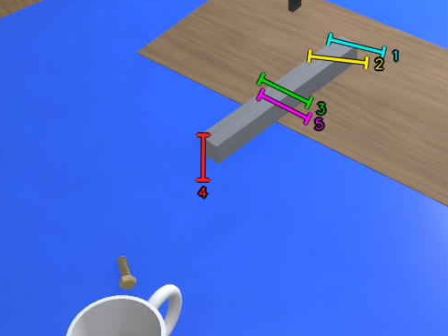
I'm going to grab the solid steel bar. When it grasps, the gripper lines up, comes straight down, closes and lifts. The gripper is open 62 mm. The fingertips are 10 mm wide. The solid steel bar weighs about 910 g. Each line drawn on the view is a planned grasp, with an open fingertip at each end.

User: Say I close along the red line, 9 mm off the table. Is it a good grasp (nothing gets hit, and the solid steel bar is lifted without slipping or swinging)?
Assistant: No
